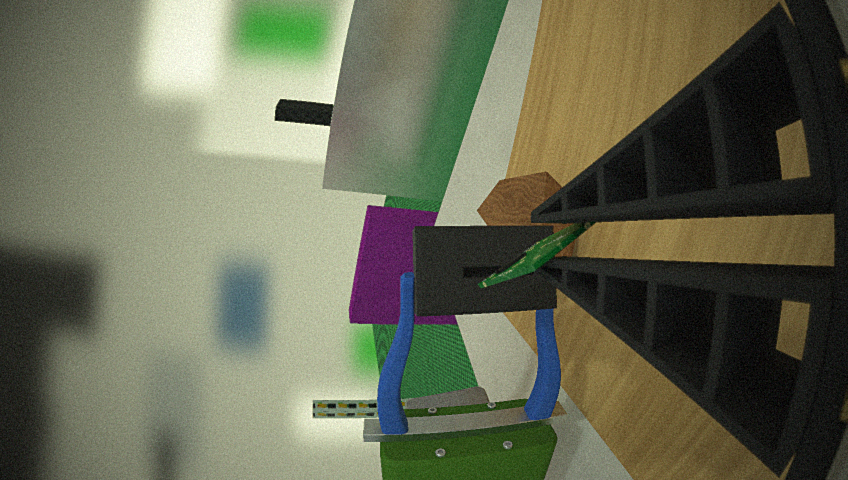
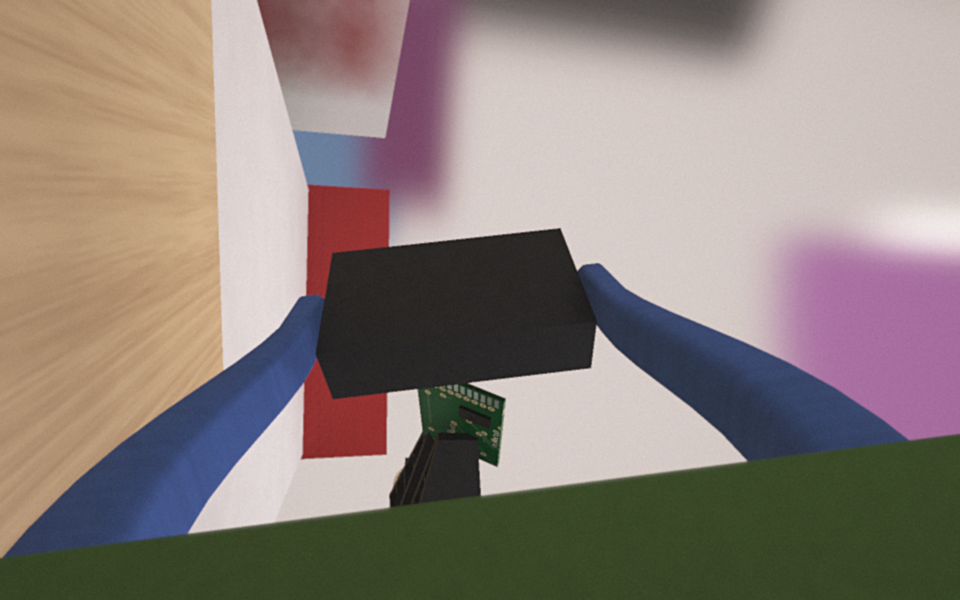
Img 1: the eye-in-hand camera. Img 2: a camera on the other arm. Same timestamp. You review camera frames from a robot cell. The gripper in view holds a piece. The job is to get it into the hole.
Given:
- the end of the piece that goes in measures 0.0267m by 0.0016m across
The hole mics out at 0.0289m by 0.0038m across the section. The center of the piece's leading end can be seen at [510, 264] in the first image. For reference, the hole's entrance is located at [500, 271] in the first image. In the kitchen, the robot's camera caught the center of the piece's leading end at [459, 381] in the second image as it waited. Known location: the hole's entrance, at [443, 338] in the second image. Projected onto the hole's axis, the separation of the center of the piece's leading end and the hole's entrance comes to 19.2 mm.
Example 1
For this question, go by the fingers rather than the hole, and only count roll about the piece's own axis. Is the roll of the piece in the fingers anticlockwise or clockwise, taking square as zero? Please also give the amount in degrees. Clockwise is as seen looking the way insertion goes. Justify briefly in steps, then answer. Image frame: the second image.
Across its leading end, its midline runs from [416, 364] to [505, 400]
Square in the fingers, that would run from [409, 385] to [508, 377]
So it's rolled about 31° anticlockwise
So: anticlockwise, 31 degrees

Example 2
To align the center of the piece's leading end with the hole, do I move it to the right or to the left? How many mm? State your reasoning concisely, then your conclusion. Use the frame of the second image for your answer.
Leading end at [459, 381], hole at [443, 338]
Gap along the axis ≈ 19.2 mm
Pushed straight in, it lands at [453, 331]
Its miss has a component of 10.7 px to the right
Scale that way ≈ 4.1 px/mm
Offset = 10.7 / 4.1 = 2.6 mm
So: left, 2.6 mm

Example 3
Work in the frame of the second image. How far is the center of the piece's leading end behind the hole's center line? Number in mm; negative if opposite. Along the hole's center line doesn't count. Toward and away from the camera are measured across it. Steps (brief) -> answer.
The second image: leading end at [459, 381], hole at [443, 338]
The first image: leading end at [510, 264], hole at [500, 271]
Let g be the gap along the axis, d the offset away from the second image's camera, and s the offset to the right in the second image
s ≈ 2.6 mm
In the second image it looks 12.3 mm out along the axis: 0.7 g - 0.71 d + 0.01 s = 12.3
In the first image it looks -1.9 mm across the axis (down is positive): -0.99 d - 0.1 s = -1.9
Solving: g = 19.2 mm, d = 1.7 mm
So: 1.7

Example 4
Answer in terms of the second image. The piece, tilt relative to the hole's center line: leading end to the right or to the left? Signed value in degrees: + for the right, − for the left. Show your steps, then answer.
Leading end at [459, 381]
20 mm back along its center line: [459, 419]
If it were straight, that would be at [465, 425]
The difference has a component of 4.2 px to the left
At about 3.38 px/mm, that's 4.2 / 3.38 = 1.2 mm
Its rear end leans asin(1.2 / 20) = 3° that way, so its leading end points to the right
So: 3

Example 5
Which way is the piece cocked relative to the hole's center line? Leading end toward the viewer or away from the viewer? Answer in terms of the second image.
toward

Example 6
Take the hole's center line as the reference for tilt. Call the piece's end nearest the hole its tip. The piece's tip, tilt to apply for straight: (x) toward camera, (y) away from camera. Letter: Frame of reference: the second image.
y

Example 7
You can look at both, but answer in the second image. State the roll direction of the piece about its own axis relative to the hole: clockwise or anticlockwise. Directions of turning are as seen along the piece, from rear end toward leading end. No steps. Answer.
anticlockwise

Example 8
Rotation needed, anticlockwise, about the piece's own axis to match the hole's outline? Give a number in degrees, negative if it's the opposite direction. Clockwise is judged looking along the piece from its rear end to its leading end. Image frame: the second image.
-31
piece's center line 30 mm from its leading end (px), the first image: [555, 245]
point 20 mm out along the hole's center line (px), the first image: [518, 269]
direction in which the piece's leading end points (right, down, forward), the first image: [-0.16, 0.23, 0.96]
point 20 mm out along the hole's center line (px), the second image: [450, 389]
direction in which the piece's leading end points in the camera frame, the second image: [0.02, -0.67, -0.74]
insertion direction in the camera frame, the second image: [-0.06, -0.74, -0.67]
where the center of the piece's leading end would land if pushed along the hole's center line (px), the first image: [493, 267]

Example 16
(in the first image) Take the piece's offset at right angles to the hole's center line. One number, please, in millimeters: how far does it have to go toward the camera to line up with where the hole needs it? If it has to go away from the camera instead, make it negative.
-2.4 mm

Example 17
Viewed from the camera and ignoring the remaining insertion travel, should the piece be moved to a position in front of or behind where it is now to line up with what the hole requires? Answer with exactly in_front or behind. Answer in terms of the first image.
behind
